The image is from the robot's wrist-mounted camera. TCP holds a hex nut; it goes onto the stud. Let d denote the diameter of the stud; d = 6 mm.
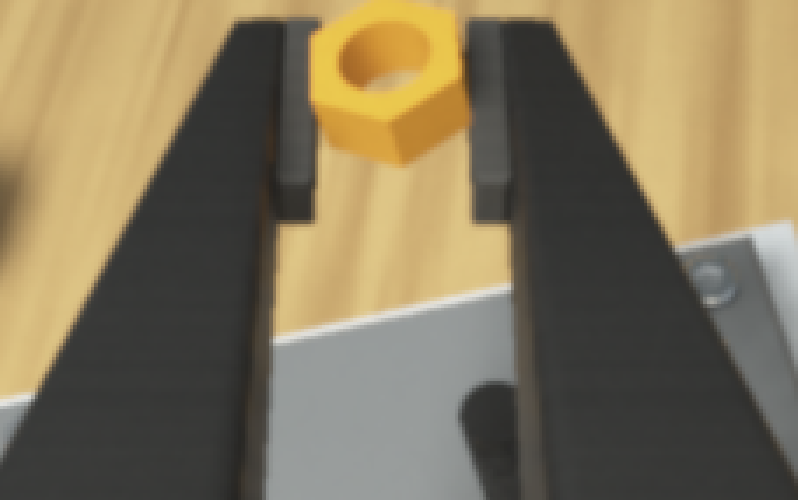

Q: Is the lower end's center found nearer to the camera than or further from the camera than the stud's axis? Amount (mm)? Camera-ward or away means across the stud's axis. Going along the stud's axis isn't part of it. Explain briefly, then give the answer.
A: Lower end at [399, 106], stud at [493, 410]
Gap along the axis ≈ 38.3 mm
Pushed straight on, it lands at [492, 403]
Its miss has a component of 6.9 px further from the camera
Scale that way ≈ 10.71 px/mm
Offset = 6.9 / 10.71 = 0.6 mm
Answer: 0.6 mm further
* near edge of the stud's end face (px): [502, 440]
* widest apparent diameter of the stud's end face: 71 px
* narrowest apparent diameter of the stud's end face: 61 px
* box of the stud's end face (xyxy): [458, 380, 528, 442]
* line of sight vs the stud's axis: 32°
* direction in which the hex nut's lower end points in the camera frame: [0.19, 0.68, 0.71]
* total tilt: 0°
